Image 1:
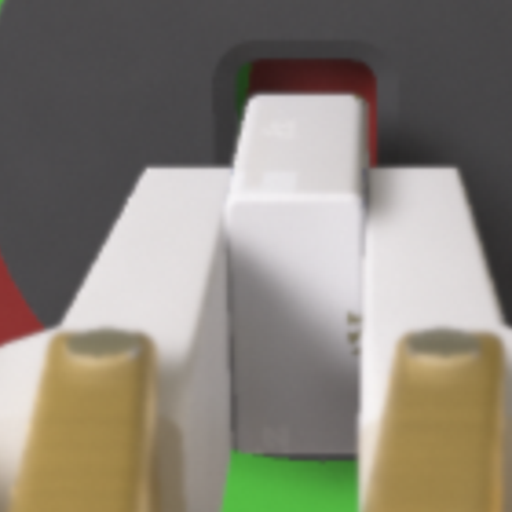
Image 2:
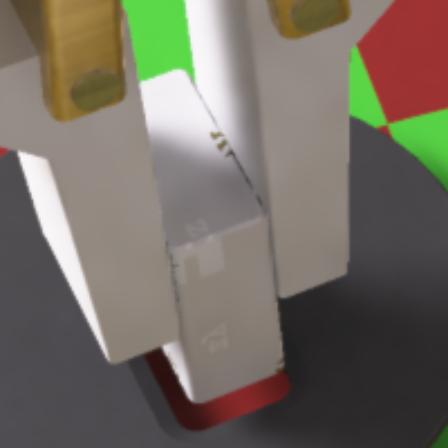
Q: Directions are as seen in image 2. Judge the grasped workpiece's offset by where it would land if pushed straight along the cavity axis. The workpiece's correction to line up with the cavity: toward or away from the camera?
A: Away
